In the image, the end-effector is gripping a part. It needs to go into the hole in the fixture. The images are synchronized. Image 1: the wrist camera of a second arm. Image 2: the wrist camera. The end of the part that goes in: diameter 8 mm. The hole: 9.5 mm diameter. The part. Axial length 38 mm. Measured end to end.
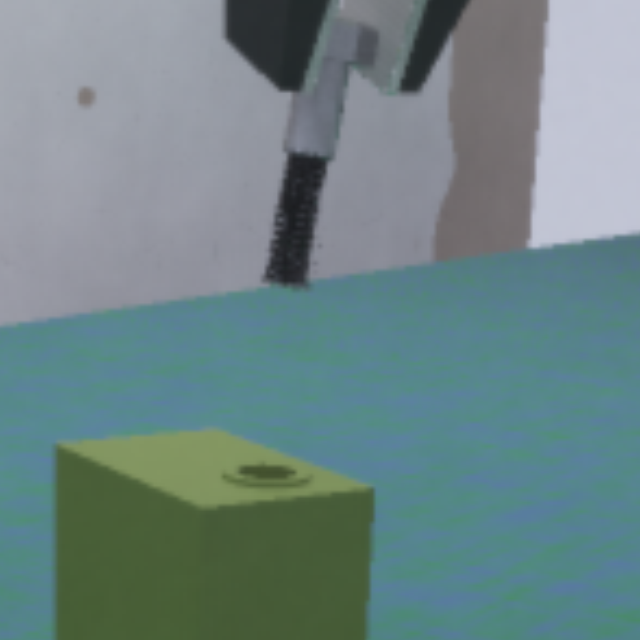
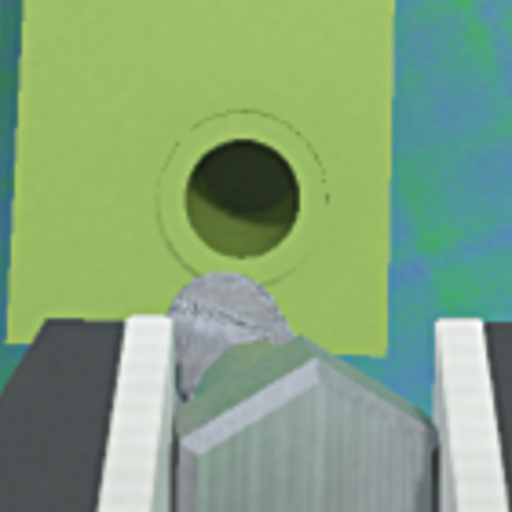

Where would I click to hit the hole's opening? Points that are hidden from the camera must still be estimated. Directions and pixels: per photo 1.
(266,471)

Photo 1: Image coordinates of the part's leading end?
(286,286)

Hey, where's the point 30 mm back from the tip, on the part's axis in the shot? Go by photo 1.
(321,76)

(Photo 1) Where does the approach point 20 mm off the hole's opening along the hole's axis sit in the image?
(271,341)

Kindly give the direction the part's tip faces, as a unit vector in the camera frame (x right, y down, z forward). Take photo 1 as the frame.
[-0.18, 0.95, 0.26]

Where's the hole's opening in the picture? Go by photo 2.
(242,198)

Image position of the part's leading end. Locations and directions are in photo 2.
(221,331)

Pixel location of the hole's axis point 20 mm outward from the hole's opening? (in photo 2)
(233,243)

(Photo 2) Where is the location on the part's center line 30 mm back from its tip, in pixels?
(288,473)

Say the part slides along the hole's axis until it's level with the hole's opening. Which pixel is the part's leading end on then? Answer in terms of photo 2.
(236,250)

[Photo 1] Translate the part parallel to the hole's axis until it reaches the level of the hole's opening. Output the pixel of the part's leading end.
(279,477)

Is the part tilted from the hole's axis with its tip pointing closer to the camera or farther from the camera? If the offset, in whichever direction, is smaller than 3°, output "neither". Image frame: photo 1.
closer

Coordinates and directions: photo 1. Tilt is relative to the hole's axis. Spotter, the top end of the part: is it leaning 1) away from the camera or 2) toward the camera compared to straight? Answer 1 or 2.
1

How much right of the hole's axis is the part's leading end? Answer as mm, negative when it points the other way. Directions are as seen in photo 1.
2

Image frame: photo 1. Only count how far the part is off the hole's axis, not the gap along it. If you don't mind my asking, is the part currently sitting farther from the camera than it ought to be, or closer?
closer

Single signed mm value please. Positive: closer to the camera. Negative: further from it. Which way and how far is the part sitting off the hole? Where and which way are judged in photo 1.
4

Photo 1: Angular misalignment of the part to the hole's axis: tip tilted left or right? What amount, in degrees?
left, 7.5°

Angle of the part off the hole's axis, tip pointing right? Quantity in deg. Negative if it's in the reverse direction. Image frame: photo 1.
-7.5
